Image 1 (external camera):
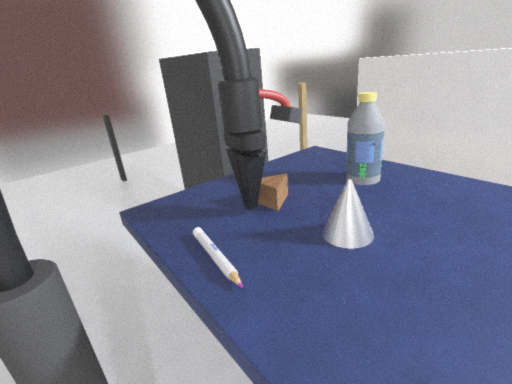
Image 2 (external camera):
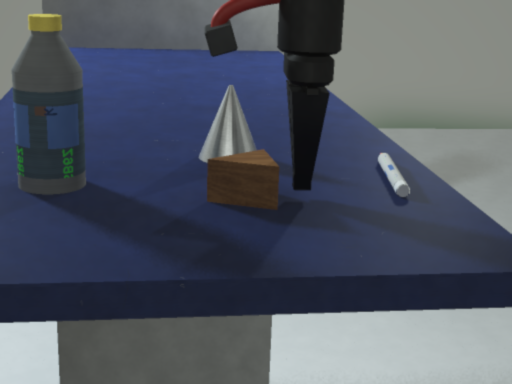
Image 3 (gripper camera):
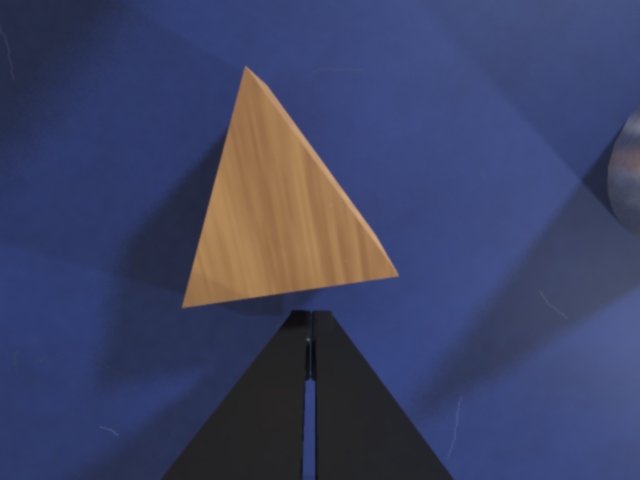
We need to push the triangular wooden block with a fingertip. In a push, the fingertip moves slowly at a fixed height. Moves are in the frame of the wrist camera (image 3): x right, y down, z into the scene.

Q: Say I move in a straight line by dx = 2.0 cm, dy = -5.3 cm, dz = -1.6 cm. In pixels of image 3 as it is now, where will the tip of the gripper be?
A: (365, 190)

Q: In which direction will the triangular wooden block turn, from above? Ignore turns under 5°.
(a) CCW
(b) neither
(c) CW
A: a

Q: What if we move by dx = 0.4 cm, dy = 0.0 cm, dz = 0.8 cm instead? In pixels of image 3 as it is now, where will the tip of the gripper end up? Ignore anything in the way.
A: (322, 324)
